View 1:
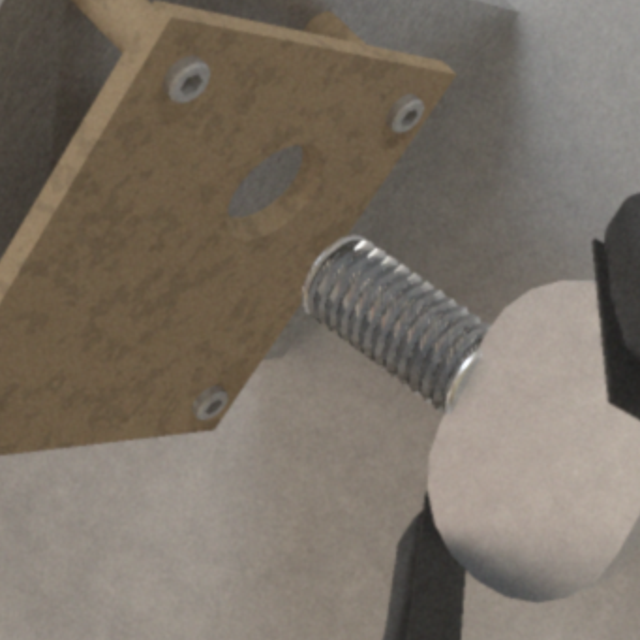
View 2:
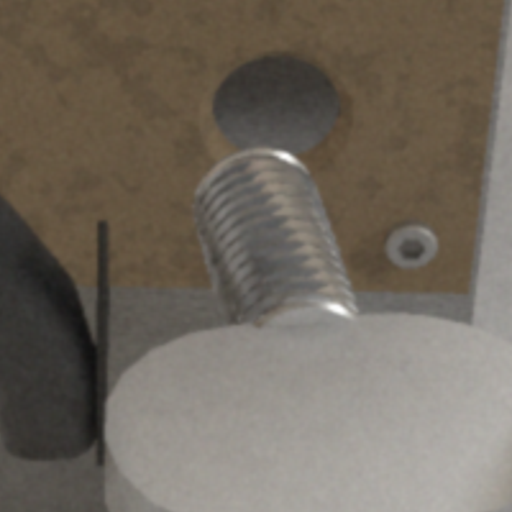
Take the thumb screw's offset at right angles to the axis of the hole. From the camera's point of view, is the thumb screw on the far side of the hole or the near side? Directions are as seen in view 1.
The far side

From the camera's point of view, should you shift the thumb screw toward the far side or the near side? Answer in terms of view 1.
The near side

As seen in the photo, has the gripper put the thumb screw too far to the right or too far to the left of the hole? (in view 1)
It has put it too far to the left.

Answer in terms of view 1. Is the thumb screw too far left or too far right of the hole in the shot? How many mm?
Left, 1.5 mm

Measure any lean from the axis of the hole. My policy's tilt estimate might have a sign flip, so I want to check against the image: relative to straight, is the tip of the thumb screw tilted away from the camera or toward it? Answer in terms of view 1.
The tip is tilted away from the camera.

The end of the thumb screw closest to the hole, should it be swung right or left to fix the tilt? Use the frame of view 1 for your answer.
It should be swung right.
